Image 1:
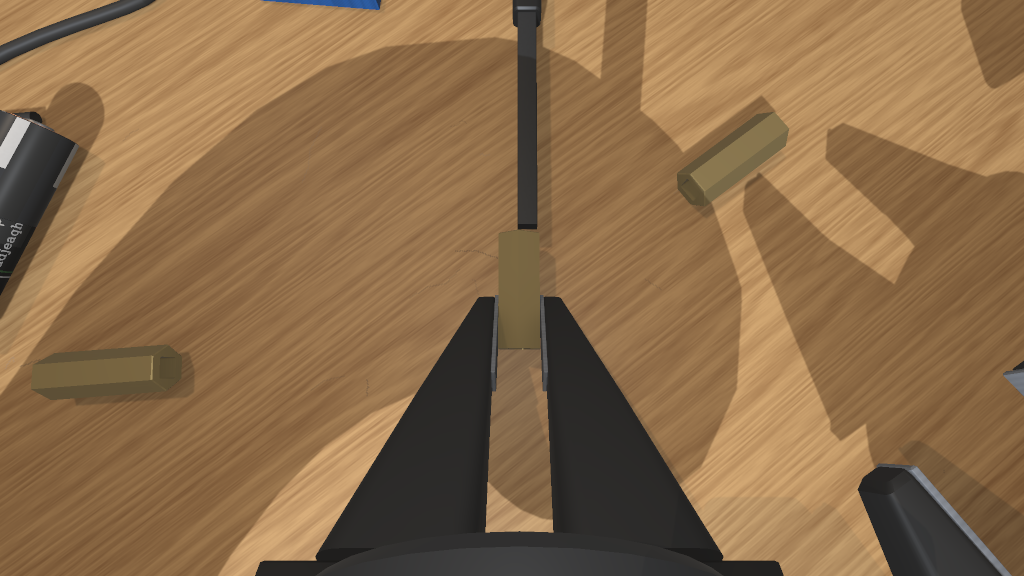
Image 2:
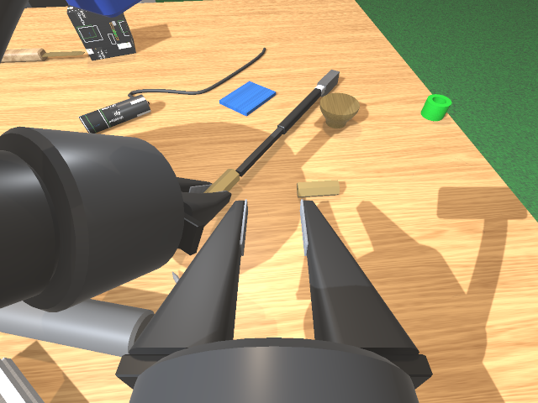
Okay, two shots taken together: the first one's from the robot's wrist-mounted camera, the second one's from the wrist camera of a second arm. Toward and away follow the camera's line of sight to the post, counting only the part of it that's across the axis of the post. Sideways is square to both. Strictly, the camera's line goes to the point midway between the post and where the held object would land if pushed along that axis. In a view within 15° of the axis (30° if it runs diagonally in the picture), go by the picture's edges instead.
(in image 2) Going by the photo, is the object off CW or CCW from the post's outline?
It's off 28° CW.

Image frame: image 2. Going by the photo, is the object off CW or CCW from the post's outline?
It's off 28° CW.

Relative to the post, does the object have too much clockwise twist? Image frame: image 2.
Yes.

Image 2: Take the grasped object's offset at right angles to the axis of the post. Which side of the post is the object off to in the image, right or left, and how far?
Left, 2.4 mm

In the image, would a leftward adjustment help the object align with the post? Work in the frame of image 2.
No

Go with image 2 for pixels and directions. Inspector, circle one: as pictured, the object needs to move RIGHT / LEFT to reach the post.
Right
